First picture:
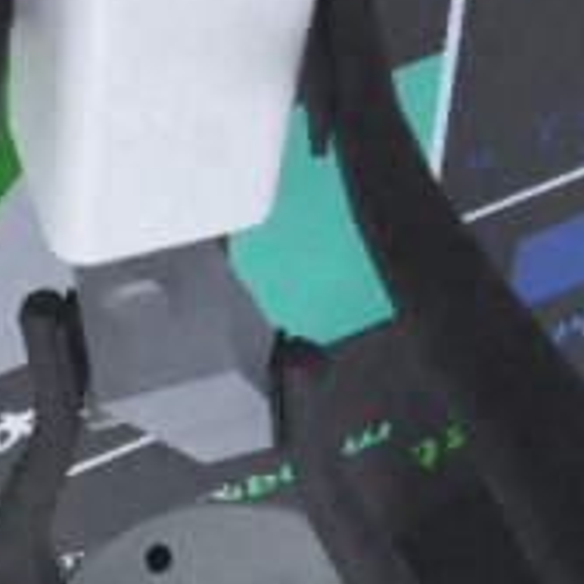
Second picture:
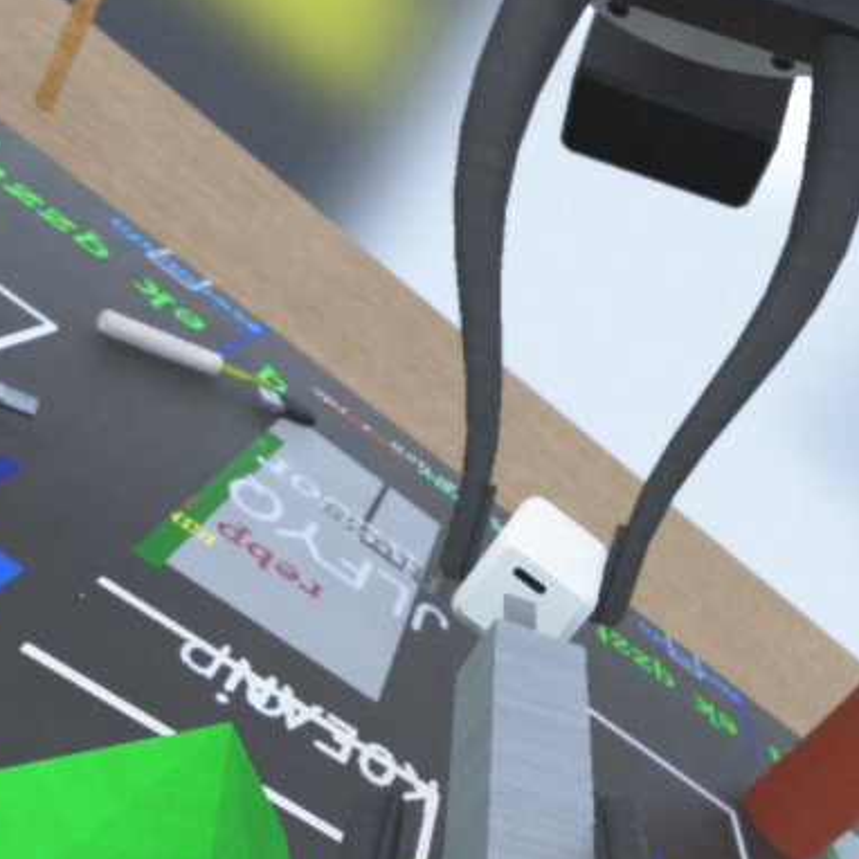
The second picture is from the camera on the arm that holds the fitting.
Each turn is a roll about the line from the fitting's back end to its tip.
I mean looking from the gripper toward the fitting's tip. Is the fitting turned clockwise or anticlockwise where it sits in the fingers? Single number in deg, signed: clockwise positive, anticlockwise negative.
+24

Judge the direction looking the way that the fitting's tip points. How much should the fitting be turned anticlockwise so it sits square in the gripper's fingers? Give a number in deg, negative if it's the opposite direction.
+24

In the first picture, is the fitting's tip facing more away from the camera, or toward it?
Toward
